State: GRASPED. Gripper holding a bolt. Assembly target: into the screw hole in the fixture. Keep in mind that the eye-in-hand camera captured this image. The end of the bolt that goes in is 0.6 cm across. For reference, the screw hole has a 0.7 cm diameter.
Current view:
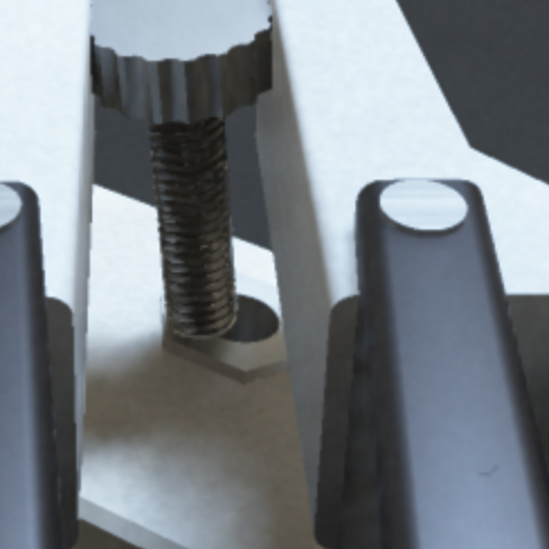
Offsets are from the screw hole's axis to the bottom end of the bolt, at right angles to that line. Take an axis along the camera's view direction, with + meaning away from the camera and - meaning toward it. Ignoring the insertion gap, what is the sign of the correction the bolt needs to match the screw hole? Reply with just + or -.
+
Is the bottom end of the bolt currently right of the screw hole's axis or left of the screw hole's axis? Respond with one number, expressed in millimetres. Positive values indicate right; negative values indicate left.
-2.9
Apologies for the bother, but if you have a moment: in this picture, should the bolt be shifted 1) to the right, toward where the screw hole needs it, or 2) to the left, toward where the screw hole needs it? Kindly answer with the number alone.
1
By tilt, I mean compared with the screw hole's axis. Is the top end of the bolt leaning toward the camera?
Yes
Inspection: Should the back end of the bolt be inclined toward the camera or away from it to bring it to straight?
The back end should be inclined 6° away from the camera.
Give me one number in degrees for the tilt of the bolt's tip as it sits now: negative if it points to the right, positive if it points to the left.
-10°
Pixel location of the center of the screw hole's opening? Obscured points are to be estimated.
(238,317)
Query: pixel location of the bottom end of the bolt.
(201,318)
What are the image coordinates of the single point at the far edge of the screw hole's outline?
(241,294)
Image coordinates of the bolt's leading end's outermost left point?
(166,317)
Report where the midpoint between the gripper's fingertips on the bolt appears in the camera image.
(176,47)
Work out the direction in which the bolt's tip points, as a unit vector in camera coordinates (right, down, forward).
[0.08, 0.90, 0.43]
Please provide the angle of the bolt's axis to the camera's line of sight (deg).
50
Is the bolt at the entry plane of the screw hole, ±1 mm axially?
yes
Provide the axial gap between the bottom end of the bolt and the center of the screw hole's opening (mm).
0.7
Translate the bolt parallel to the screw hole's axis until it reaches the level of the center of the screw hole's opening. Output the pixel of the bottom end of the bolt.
(201,325)
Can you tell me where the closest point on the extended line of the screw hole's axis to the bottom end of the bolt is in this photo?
(239,310)
